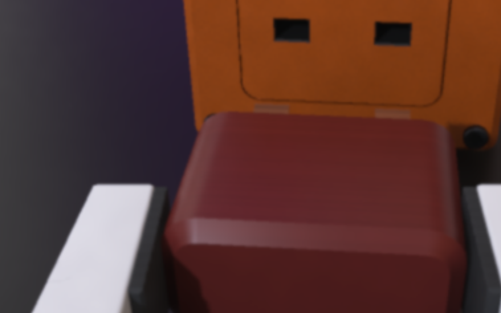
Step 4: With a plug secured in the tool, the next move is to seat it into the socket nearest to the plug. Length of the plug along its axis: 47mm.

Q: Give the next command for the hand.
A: It's lined up and straight, so guide it straight in.

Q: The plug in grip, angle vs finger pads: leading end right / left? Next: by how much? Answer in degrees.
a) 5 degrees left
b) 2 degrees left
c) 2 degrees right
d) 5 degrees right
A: d

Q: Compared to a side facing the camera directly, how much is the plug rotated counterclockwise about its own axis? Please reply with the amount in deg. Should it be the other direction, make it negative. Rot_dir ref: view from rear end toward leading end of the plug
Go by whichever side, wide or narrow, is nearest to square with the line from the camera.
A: 5
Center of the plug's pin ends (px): [332, 114]
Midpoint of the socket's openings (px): [342, 32]
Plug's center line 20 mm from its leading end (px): [324, 179]
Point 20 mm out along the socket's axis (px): [336, 77]
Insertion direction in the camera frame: [0.08, -0.57, 0.82]
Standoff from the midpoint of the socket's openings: 33.7 mm
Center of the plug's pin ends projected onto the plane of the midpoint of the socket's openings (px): [342, 32]
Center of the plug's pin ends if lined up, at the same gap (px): [332, 114]
